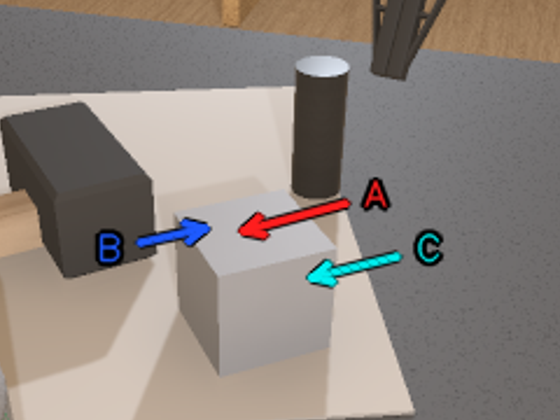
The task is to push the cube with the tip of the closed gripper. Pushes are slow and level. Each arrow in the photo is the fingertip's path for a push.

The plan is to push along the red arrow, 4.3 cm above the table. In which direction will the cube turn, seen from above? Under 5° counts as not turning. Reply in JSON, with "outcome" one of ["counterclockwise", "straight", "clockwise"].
{"outcome": "counterclockwise"}
